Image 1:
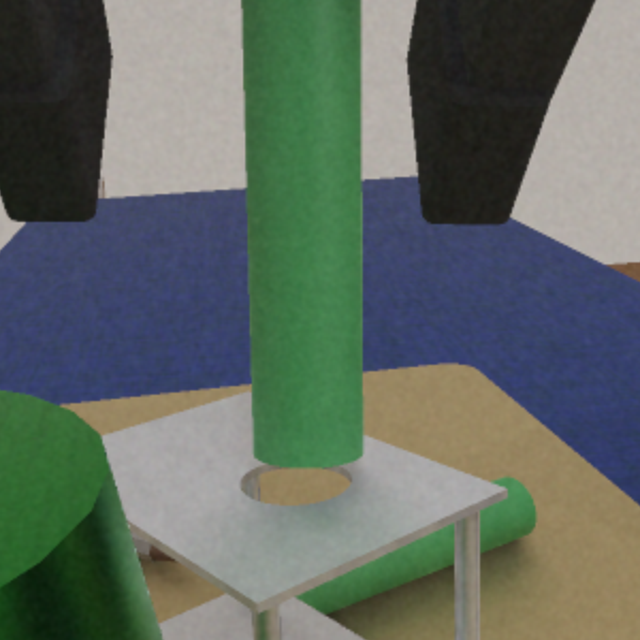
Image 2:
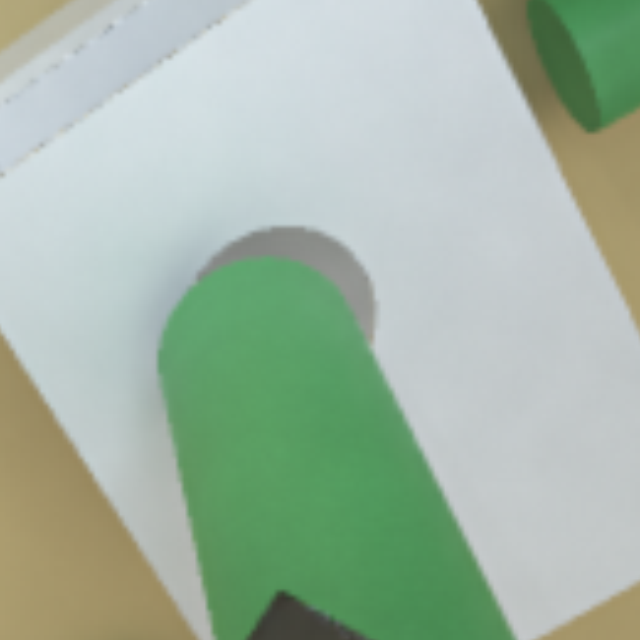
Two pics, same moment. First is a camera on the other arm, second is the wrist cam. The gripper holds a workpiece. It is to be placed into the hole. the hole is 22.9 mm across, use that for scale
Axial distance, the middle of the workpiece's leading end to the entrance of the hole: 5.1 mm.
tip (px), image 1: (308, 452)
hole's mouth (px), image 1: (295, 480)
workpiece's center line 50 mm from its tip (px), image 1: (304, 205)
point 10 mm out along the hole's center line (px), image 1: (292, 435)
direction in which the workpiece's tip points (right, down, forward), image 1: [0.02, 0.98, 0.18]
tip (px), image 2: (256, 355)
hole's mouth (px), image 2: (277, 327)
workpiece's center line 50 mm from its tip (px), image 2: (320, 540)
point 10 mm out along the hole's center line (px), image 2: (293, 346)
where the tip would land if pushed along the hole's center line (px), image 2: (249, 345)
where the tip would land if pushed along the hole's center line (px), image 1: (309, 475)
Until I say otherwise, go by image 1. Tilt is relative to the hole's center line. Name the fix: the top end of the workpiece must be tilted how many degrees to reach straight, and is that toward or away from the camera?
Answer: 7 degrees toward the camera
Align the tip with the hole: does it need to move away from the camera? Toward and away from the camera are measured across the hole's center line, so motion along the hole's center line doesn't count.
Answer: no
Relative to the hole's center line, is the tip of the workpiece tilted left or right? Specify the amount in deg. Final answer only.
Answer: left, 2°
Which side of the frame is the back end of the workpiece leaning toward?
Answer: Right
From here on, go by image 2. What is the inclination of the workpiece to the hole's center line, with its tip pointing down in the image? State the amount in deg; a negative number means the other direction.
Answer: -7
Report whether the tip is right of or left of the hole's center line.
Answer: left
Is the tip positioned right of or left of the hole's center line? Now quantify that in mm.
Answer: left, 3.0 mm
